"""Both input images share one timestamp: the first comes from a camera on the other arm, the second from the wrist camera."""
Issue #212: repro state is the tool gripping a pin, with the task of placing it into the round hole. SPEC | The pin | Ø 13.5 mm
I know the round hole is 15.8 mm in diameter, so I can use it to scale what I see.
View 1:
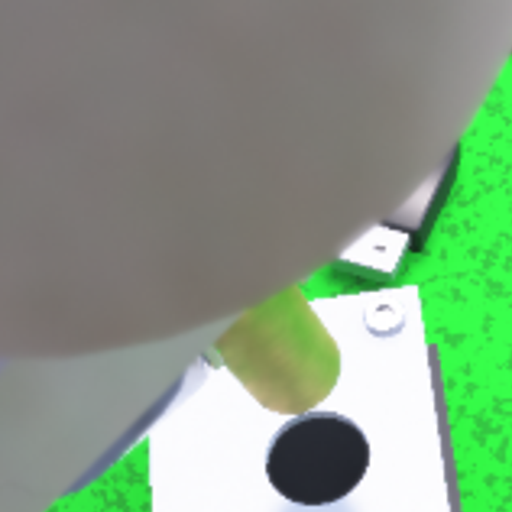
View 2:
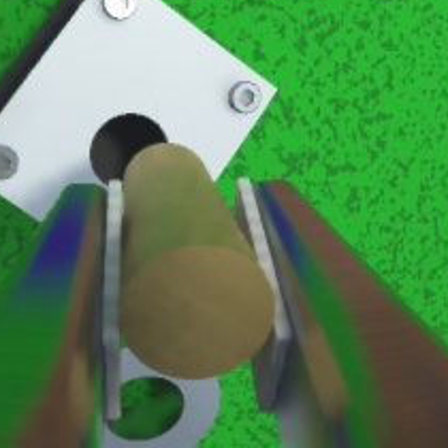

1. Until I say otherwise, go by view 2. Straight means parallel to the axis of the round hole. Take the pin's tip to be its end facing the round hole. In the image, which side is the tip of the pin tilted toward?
Right
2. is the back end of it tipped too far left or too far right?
left
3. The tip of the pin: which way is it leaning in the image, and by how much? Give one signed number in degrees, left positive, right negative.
-12°
